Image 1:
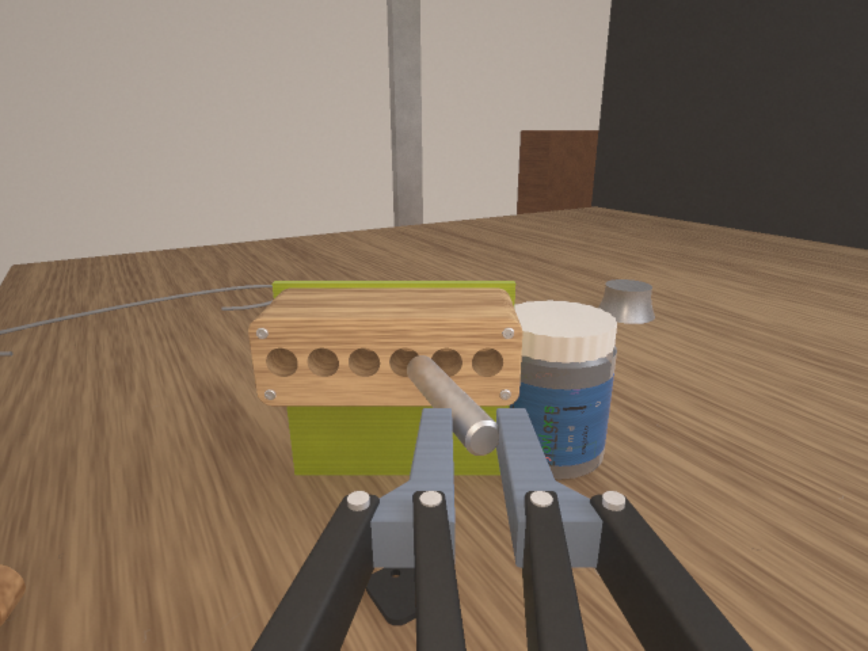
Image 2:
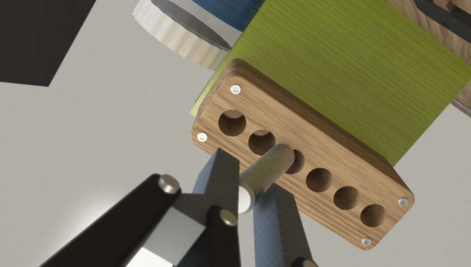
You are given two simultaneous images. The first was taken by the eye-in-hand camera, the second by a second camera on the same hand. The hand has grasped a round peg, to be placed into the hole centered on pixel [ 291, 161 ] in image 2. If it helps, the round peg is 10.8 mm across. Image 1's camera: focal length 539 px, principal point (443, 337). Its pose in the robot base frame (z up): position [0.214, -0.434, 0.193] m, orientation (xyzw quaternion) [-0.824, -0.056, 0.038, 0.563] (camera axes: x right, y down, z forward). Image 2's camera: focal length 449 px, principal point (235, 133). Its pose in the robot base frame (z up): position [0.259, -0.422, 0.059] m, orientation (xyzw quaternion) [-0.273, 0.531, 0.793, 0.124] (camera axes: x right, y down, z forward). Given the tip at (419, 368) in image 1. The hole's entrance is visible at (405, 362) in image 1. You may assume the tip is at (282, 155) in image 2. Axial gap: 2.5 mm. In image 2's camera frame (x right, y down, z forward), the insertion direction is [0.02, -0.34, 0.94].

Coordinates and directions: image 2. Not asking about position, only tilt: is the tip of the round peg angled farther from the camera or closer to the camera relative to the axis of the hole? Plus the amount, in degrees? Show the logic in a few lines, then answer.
Tip at (282, 155)
50 mm back along its center line: (245, 190)
If it were straight, that would be at (295, 215)
The difference has a component of 30.0 px closer to the camera
At about 2.8 px/mm, that's 30.0 / 2.8 = 10.7 mm
Its tail end leans asin(10.7 / 50) = 12° that way, so its tip points farther from the camera
So: Farther, 12°
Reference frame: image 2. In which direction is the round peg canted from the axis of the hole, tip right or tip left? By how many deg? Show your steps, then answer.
Tip at (282, 155)
50 mm back along its center line: (245, 190)
If it were straight, that would be at (295, 215)
The difference has a component of 42.7 px left
At about 3.14 px/mm, that's 42.7 / 3.14 = 13.6 mm
Its tail end leans asin(13.6 / 50) = 16° that way, so its tip points right
So: Right, 16°
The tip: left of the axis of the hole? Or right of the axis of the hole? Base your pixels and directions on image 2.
Left
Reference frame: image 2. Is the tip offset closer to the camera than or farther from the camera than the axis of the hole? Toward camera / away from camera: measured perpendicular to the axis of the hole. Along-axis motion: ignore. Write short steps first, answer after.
Image 2: tip at (282, 155), hole at (291, 161)
Image 1: tip at (419, 368), hole at (405, 362)
Let g be the gap along the axis, d the offset away from image 2's camera, and s the offset to the right in image 2
s ≈ -2.8 mm
In image 2 it looks -3.4 mm out along the axis: 0.41 g + 0.91 d + 0.02 s = -3.4
In image 1 it looks 1.2 mm out along the axis: 0.41 g - 0.48 d + 0.77 s = 1.2
Solving: g = 2.5 mm, d = -4.8 mm
So: Closer
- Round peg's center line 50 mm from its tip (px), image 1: (472, 426)
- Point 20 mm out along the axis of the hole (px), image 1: (401, 386)
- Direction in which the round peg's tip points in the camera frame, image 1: [-0.34, -0.28, 0.90]
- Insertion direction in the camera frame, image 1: [0.00, -0.36, 0.93]
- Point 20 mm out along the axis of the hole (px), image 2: (296, 182)
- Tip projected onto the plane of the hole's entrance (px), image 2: (282, 153)
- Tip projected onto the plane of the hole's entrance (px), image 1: (420, 365)
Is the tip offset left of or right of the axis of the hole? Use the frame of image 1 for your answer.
Right
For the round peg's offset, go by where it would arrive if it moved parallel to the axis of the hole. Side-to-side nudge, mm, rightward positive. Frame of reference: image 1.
-5.6 mm
